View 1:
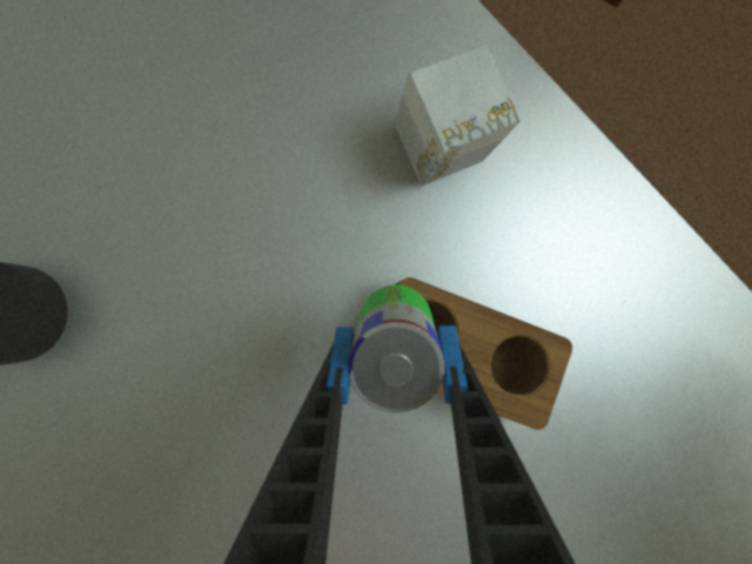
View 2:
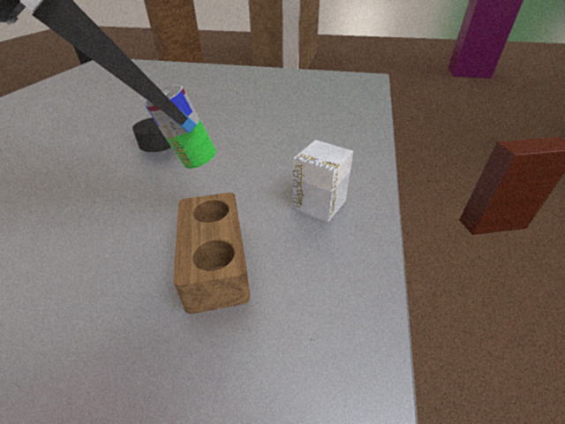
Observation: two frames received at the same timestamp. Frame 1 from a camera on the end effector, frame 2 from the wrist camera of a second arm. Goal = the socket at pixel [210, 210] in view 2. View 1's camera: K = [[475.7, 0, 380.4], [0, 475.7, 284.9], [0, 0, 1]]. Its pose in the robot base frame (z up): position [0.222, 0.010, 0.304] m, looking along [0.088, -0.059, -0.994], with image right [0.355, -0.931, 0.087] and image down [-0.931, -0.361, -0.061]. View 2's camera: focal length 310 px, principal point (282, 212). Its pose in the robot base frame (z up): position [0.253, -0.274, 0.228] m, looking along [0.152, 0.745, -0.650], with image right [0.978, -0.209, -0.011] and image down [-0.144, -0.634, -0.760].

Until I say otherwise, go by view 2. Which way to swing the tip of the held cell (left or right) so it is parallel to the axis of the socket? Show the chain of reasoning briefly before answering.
Tip at (199, 157)
20 mm back along its center line: (189, 138)
If it were straight, that would be at (195, 137)
The difference has a component of 6.8 px left
At about 1.18 px/mm, that's 6.8 / 1.18 = 5.8 mm
Its tail end leans asin(5.8 / 20) = 17° that way, so its tip points right
=> left

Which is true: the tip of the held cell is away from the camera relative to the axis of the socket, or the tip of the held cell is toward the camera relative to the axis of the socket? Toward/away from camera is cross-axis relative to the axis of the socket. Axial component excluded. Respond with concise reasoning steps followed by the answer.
Tip at (199, 157), socket at (210, 210)
Gap along the axis ≈ 43.6 mm
Pushed straight in, it lands at (207, 195)
Its miss has a component of 15.1 px away from the camera
Scale that way ≈ 0.62 px/mm
Offset = 15.1 / 0.62 = 24.4 mm
=> away
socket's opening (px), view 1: (427, 330)
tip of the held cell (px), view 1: (395, 319)
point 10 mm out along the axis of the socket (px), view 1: (431, 330)
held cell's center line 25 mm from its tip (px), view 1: (395, 336)
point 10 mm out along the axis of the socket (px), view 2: (209, 201)
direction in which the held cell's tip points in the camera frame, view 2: [0.30, 0.69, 0.66]
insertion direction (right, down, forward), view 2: [0.01, 0.76, 0.65]
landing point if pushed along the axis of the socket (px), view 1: (386, 318)

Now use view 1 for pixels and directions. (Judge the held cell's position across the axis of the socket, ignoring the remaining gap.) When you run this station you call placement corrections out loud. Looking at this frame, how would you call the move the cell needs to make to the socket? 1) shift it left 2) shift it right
2
